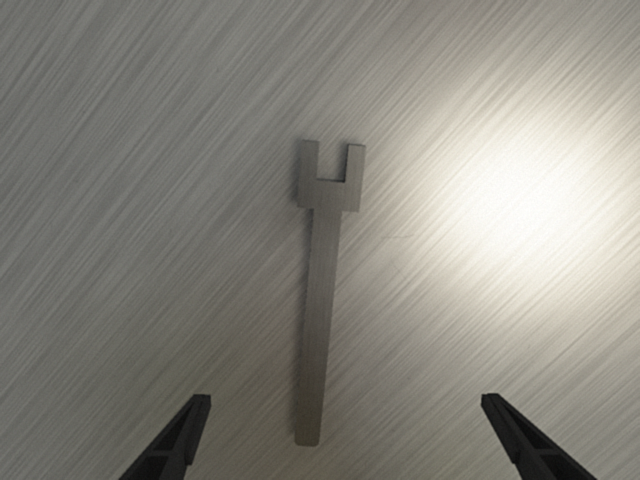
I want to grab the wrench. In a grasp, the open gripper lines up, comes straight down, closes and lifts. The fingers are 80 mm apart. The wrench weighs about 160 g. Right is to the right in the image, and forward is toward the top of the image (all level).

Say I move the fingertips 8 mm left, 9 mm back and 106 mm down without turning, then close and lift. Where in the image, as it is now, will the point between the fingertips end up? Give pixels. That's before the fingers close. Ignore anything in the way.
(317, 295)

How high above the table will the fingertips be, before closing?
11 mm

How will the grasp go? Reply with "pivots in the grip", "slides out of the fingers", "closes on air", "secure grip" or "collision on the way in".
closes on air
